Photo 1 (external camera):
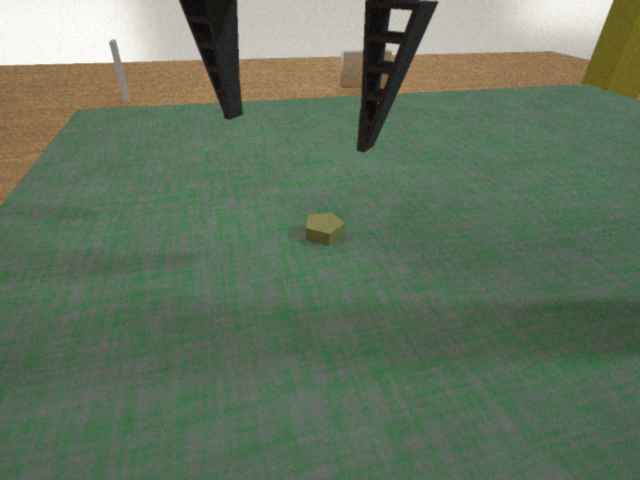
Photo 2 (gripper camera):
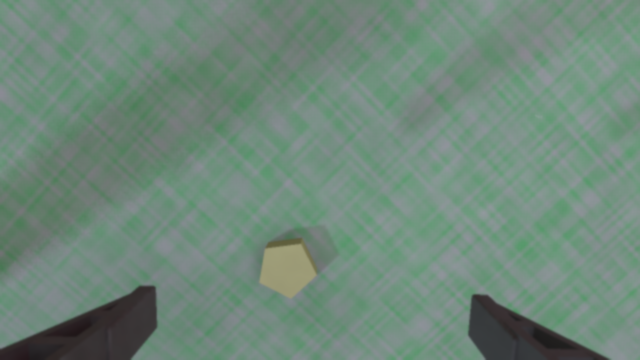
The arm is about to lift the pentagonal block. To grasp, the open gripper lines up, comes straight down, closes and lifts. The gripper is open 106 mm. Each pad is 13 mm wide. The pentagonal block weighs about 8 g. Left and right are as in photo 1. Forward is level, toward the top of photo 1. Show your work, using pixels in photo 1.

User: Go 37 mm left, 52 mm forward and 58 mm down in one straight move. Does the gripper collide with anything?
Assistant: Path of the gripper's tip: (294, 131) to (257, 173)
Height above the table: 92 mm to 34 mm
Nothing is in the way.
Answer: No.
